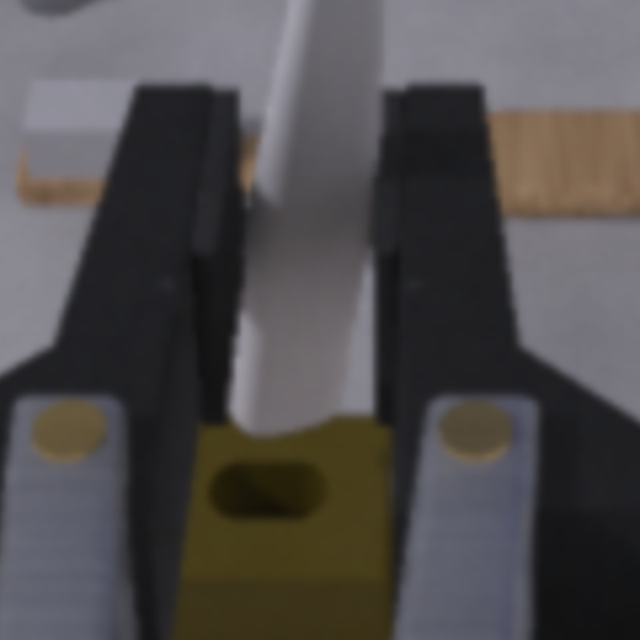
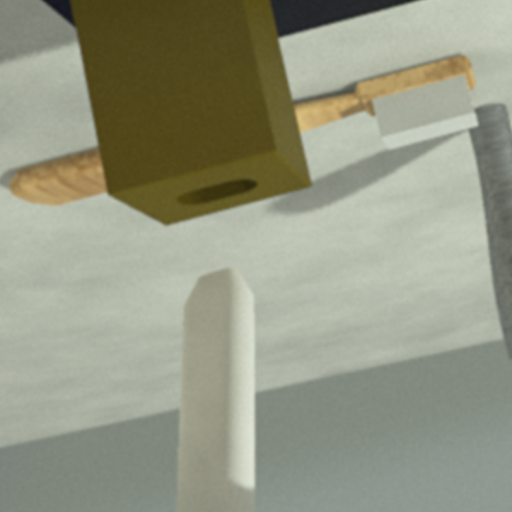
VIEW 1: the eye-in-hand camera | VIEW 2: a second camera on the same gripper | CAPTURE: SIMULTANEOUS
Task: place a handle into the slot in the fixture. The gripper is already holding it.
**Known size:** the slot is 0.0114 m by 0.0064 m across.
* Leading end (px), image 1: [285, 415]
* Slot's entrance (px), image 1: [268, 490]
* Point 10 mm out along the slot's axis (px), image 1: [263, 426]
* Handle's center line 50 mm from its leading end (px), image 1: [313, 196]
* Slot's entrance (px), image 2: [217, 192]
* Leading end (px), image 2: [219, 276]
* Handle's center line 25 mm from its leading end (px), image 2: [216, 450]
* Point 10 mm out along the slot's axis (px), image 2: [231, 259]
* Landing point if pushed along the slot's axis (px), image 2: [202, 195]
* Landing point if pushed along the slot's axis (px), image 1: [290, 492]
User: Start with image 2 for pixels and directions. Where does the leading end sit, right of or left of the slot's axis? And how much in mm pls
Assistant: Left, 2.1 mm
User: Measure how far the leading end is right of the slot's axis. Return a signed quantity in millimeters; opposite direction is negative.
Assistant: -2.1
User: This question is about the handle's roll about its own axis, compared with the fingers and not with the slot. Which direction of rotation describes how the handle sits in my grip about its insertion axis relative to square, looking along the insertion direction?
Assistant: Counterclockwise
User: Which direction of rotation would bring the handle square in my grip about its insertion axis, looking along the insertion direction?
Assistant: Clockwise
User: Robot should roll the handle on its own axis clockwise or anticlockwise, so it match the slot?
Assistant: clockwise
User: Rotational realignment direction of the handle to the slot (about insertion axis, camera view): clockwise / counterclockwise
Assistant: clockwise
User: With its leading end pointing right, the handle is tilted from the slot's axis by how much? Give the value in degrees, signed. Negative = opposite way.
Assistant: 11
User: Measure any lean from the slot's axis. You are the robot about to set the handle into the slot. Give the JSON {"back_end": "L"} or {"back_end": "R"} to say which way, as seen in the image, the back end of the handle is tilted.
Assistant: {"back_end": "L"}
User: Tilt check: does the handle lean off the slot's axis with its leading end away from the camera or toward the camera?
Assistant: Away
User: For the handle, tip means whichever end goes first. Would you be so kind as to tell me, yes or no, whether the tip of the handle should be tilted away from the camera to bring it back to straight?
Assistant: No
